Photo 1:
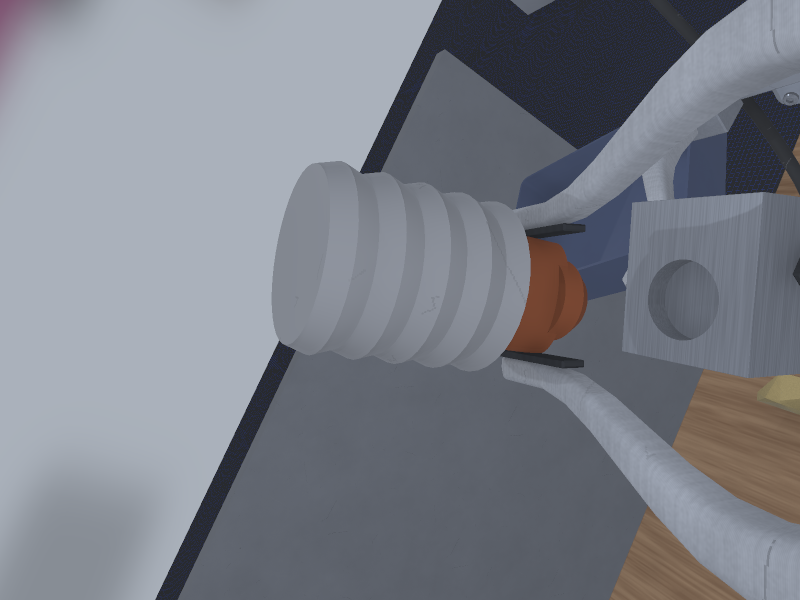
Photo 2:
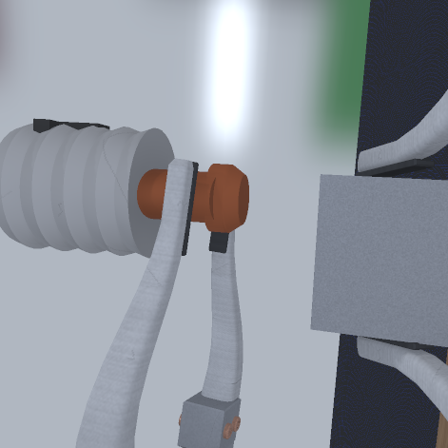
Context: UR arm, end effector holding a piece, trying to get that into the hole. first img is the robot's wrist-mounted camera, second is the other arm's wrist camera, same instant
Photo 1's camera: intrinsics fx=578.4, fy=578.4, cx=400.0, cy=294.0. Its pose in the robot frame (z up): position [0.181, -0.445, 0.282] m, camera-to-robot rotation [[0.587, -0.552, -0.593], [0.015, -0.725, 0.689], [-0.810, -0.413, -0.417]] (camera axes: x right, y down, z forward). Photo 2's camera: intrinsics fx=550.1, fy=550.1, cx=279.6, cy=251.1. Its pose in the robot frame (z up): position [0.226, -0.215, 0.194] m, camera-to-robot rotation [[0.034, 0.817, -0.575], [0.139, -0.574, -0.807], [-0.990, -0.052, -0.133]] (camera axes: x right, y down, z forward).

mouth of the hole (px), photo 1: (681, 299)
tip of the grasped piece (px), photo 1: (565, 301)
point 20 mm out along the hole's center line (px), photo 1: (626, 299)
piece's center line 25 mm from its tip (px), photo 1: (486, 287)
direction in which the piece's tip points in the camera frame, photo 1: [0.89, 0.14, 0.44]
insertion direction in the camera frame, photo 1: [0.90, 0.01, 0.44]
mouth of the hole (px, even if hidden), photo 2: (336, 243)
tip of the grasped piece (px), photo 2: (243, 199)
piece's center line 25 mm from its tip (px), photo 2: (165, 194)
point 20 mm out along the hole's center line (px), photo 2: (270, 237)
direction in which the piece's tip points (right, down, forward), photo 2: [0.99, 0.08, -0.15]
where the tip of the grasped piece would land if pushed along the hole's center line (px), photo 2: (339, 205)
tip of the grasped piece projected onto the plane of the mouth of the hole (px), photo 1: (647, 302)
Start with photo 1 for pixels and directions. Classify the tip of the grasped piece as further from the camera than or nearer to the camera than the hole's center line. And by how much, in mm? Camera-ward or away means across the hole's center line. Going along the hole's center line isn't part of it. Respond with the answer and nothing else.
10.8 mm further
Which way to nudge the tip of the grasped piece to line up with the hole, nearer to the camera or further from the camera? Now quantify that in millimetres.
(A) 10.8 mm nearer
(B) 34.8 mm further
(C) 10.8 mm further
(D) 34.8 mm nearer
A
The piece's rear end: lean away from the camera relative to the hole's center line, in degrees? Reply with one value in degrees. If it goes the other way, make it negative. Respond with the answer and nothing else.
-0.4
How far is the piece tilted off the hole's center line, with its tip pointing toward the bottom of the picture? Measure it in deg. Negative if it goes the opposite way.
7.6
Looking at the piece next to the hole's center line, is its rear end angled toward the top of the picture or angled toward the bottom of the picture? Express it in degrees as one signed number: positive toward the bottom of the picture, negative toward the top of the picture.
-7.6
